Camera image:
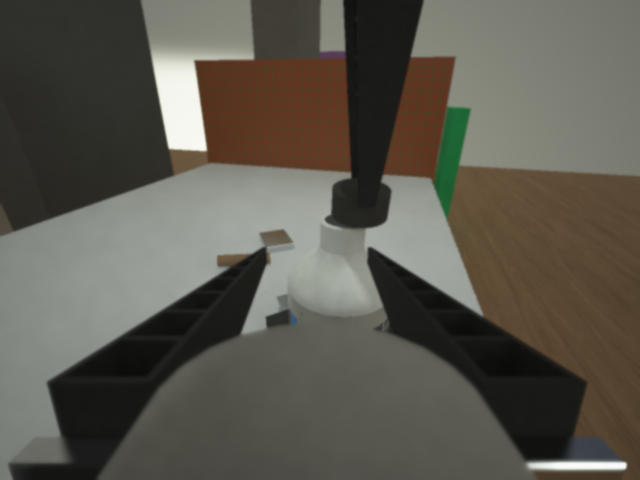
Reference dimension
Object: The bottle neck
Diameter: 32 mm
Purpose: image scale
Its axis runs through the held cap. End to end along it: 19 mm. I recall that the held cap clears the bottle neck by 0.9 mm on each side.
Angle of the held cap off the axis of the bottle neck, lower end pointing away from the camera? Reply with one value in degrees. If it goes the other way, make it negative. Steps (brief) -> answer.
If it were straight, the held cap would be seen about 69° from end-on
It's seen about 63° from end-on
Its top leans 69 - 63 = 6° toward the camera, so its lower end points away from the camera
Answer: 6

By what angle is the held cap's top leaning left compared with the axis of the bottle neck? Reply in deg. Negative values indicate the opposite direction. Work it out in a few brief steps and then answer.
Lower end at [359, 214]
10 mm back along its center line: [360, 201]
If it were straight, that would be at [360, 200]
The difference has a component of 0.3 px right
At about 1.51 px/mm, that's 0.3 / 1.51 = 0.2 mm
Its top leans asin(0.2 / 10) = 1° that way, so its lower end points left
Answer: -1
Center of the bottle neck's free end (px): [343, 219]
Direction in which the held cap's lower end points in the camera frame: [-0.02, 0.85, 0.53]
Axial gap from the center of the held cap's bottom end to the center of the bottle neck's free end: 4.6 mm
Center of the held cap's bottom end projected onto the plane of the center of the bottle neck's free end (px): [358, 220]
